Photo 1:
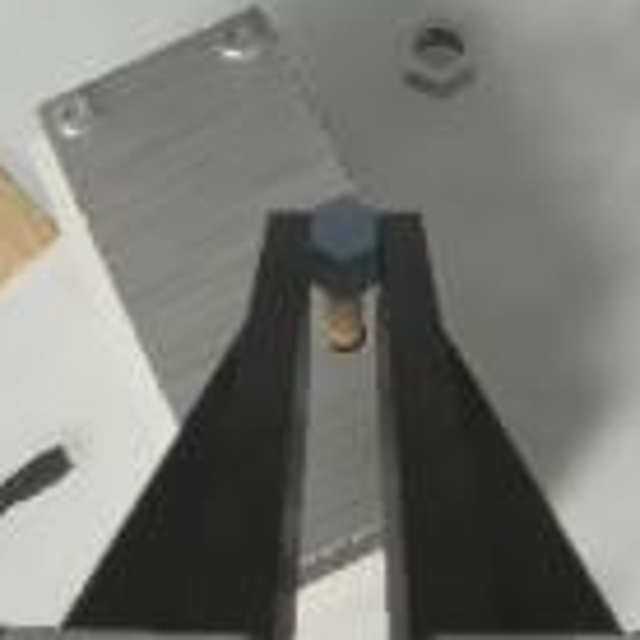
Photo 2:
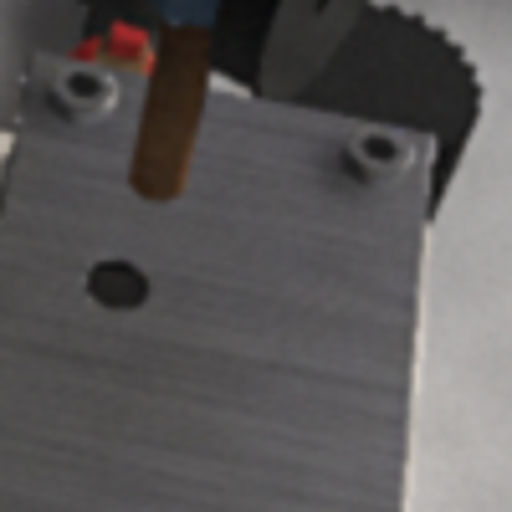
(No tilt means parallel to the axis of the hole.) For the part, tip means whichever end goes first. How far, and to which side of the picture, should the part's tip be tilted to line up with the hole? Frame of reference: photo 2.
3.9° to the left
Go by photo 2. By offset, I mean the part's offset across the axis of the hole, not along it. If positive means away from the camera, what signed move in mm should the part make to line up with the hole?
-3.2 mm
